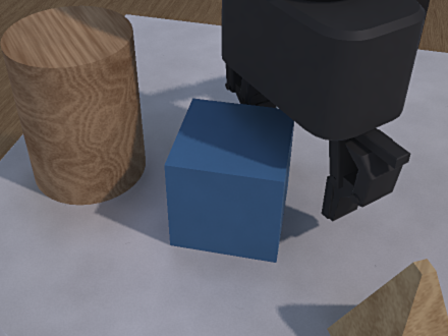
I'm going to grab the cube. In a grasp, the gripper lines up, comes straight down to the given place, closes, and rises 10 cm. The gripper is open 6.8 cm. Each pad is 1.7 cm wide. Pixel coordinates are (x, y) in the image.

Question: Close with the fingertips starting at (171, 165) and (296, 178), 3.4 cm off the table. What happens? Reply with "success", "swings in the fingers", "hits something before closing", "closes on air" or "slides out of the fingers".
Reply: success
